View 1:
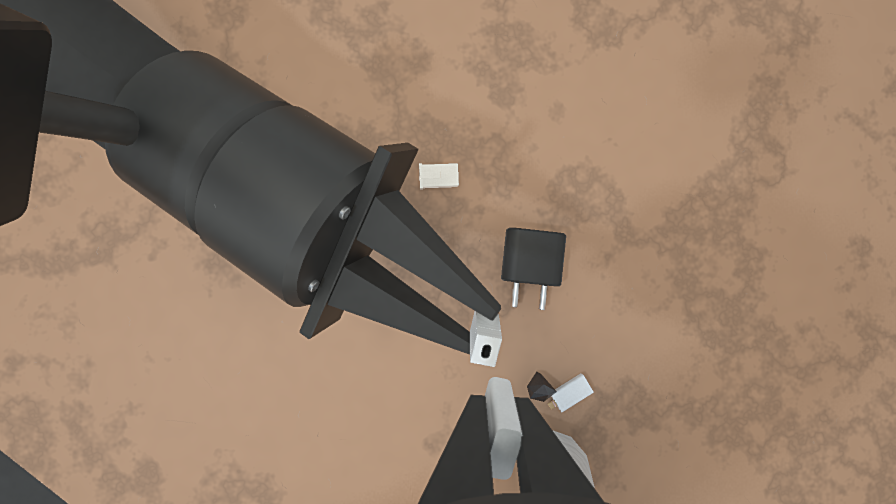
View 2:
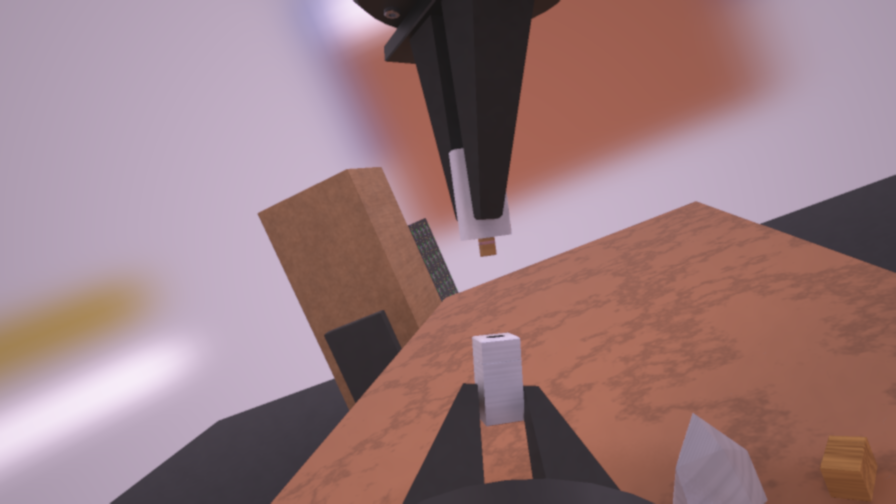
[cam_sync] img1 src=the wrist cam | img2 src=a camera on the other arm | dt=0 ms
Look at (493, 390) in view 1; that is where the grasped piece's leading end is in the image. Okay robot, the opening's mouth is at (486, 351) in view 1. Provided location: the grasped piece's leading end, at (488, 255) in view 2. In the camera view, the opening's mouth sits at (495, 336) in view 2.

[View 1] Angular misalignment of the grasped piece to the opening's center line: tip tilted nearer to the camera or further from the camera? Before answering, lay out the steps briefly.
If it were straight, the grasped piece would be seen about 34° from end-on
It's seen about 31° from end-on
Its back end leans 34 - 31 = 3° nearer to the camera, so its tip points further from the camera
=> Further
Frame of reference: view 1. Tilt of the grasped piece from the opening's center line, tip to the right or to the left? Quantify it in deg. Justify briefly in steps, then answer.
Tip at (493, 390)
30 mm back along its center line: (503, 451)
If it were straight, that would be at (500, 458)
The difference has a component of 3.9 px to the right
At about 3.93 px/mm, that's 3.9 / 3.93 = 1.0 mm
Its back end leans asin(1.0 / 30) = 2° that way, so its tip points to the left
=> 2° left
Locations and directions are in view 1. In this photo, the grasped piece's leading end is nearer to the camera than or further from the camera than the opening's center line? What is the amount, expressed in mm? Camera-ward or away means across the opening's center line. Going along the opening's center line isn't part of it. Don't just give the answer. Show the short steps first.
View 1: tip at (493, 390), opening at (486, 351)
View 2: tip at (488, 255), opening at (495, 336)
Let g be the gap along the axis, d the offset away from view 1's camera, and s the offset to the right in view 1
s ≈ 1.5 mm
In view 1 it looks 11.9 mm out along the axis: 0.5 g + 0.87 d - 0.01 s = 11.9
In view 2 it looks 23.2 mm out along the axis: 0.98 g + 0.1 d + 0.15 s = 23.2
Solving: g = 23.4 mm, d = 0.2 mm
=> 0.2 mm further
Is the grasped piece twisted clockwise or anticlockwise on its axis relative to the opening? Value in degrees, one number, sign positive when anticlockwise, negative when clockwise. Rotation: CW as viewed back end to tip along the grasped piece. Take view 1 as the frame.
-2
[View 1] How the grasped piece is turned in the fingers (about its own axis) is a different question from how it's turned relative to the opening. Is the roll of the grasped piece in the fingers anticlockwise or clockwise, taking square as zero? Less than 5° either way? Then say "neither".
Clockwise
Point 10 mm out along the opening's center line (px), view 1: (487, 366)
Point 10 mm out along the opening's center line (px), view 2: (493, 302)
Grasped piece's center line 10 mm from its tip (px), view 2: (484, 221)
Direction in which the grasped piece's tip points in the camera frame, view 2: [0.13, 0.99, 0.02]
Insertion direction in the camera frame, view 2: [0.06, 1.00, 0.01]
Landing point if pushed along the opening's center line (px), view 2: (493, 335)
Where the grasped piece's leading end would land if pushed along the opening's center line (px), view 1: (490, 351)
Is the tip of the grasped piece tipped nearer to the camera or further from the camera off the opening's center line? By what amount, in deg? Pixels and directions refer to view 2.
0°
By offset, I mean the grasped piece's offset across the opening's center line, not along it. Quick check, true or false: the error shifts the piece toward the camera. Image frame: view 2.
False
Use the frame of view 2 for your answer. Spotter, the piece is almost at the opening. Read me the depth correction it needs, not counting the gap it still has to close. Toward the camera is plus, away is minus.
+1.4 mm
